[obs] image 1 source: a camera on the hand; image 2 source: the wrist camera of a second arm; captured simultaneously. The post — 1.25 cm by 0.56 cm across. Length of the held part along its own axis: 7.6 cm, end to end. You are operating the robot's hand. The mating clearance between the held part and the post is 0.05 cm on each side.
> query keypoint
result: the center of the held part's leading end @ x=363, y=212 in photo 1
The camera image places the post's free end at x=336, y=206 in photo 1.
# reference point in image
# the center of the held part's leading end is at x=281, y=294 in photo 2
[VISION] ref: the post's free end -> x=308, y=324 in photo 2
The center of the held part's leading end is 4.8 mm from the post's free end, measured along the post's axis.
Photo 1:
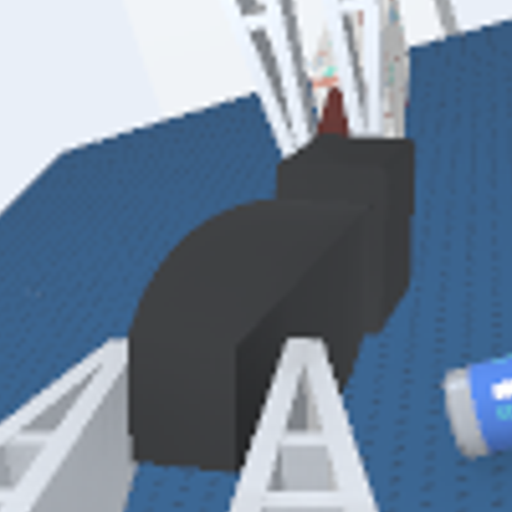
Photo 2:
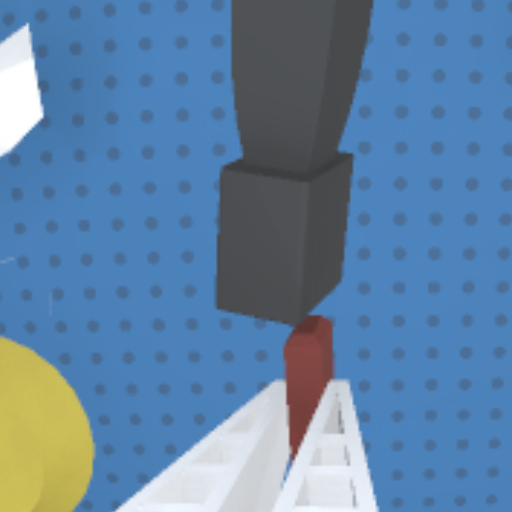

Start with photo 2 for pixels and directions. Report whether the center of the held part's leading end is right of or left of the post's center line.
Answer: left

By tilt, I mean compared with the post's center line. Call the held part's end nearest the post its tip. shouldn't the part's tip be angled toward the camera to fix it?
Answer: yes

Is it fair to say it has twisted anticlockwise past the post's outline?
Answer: No

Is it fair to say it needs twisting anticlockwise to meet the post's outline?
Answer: Yes

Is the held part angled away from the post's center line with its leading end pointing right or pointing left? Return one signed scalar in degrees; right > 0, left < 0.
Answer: -6

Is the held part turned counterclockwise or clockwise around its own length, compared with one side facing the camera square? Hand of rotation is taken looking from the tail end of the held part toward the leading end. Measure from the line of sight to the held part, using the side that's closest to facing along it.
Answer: clockwise

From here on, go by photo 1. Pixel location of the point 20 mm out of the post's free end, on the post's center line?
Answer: x=326, y=258

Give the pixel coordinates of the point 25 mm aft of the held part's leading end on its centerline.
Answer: x=319, y=258

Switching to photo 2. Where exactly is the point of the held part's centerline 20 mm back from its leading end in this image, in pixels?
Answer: x=290, y=163

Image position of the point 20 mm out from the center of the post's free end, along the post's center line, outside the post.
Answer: x=303, y=191

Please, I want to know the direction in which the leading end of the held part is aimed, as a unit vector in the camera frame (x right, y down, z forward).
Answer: [-0.13, 0.89, 0.43]

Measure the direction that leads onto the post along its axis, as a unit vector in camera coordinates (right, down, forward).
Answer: [0.00, 0.95, 0.32]

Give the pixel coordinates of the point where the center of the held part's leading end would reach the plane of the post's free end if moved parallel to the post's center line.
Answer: x=282, y=325

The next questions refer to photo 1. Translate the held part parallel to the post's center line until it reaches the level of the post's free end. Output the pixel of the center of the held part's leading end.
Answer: x=365, y=201

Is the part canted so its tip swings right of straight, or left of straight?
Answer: Right

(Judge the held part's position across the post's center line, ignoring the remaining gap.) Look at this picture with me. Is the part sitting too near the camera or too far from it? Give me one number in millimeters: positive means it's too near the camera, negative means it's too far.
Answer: +1.5 mm
